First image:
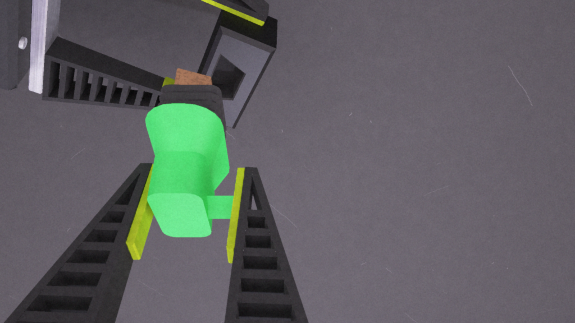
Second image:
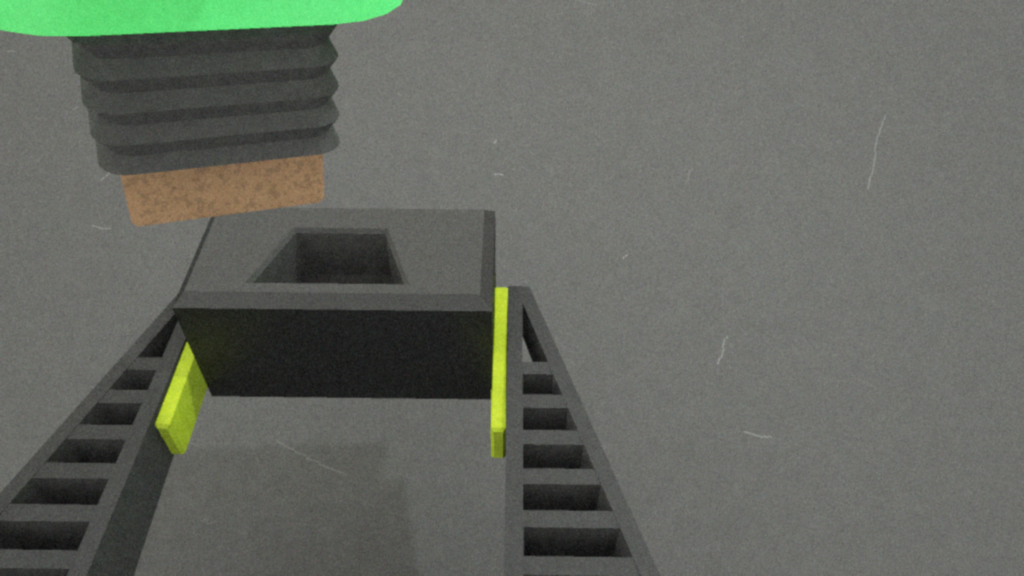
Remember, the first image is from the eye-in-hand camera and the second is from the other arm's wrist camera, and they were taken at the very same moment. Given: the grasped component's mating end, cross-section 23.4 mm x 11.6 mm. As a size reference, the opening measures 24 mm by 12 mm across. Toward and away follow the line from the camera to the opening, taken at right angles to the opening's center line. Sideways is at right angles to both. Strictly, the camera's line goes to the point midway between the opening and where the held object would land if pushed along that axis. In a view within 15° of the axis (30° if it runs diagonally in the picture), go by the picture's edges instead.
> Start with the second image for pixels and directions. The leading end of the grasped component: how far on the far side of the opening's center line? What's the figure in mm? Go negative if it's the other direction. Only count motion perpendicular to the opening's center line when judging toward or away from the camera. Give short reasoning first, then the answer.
The second image: tip at [225, 190], opening at [333, 254]
The first image: tip at [198, 90], opening at [225, 82]
Let g be the gap along the axis, d the offset away from the second image's camera, and s the offset to the right in the second image
s ≈ -12.5 mm
In the second image it looks 11.1 mm out along the axis: 0.75 g + 0.66 d + 0.04 s = 11.1
In the first image it looks -9.3 mm across the axis (right is positive): 0.99 d + 0.16 s = -9.3
Solving: g = 22.0 mm, d = -7.4 mm
So: -7.4
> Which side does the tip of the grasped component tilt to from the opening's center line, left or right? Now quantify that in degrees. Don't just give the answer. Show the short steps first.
Tip at [225, 190]
20 mm back along its center line: [206, 45]
If it were straight, that would be at [180, 50]
The difference has a component of 25.7 px right
At about 9.15 px/mm, that's 25.7 / 9.15 = 2.8 mm
Its rear end leans asin(2.8 / 20) = 8° that way, so its tip points left
So: 8° left
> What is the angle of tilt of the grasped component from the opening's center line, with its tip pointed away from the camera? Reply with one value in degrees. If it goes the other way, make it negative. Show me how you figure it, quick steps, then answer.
If it were straight, the grasped component would be seen about 54° from end-on
It's seen about 56° from end-on
Its rear end leans 56 - 54 = 2° away from the camera, so its tip points toward the camera
So: -2
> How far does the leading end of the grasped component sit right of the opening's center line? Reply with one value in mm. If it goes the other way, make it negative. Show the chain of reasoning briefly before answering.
Tip at [225, 190], opening at [333, 254]
Gap along the axis ≈ 22.1 mm
Pushed straight in, it lands at [263, 304]
Its miss has a component of 81.3 px left
Scale that way ≈ 6.52 px/mm
Offset = 81.3 / 6.52 = 12.5 mm
So: -12.5
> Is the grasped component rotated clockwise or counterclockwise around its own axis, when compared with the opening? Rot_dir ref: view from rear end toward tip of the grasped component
counterclockwise
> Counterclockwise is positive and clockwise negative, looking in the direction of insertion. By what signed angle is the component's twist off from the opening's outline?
+24°
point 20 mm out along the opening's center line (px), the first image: [220, 112]
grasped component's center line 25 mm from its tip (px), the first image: [191, 143]
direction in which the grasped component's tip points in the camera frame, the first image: [-0.01, -0.83, 0.56]
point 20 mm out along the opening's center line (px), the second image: [312, 153]
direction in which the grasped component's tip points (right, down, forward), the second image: [-0.12, 0.74, 0.66]
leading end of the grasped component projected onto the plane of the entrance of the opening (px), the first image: [205, 56]
